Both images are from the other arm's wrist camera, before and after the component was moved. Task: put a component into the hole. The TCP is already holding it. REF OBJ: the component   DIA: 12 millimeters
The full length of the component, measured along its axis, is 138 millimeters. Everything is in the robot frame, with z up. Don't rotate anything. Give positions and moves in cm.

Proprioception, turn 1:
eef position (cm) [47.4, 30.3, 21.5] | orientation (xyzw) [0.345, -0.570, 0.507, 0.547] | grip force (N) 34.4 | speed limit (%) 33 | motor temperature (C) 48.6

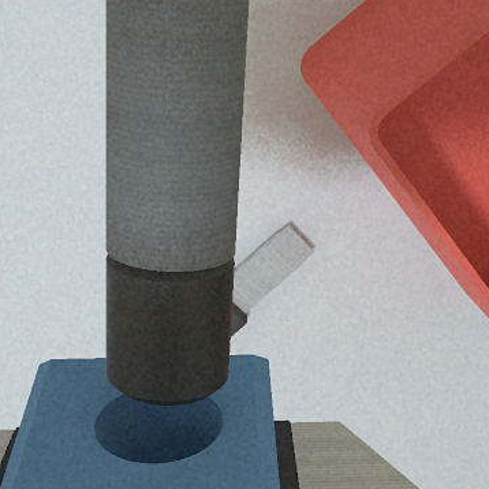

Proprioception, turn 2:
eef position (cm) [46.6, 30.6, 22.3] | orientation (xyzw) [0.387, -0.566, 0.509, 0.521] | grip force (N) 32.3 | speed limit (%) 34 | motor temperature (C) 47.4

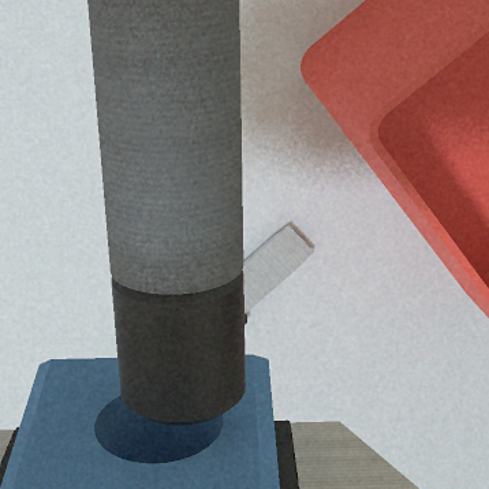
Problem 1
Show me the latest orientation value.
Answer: [0.387, -0.566, 0.509, 0.521]
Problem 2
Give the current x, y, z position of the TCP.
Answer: [46.6, 30.6, 22.3]
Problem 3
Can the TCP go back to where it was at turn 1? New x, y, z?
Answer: [47.4, 30.3, 21.5]
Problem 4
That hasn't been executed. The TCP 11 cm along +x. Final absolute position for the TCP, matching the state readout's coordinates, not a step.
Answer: [57.6, 30.6, 22.3]
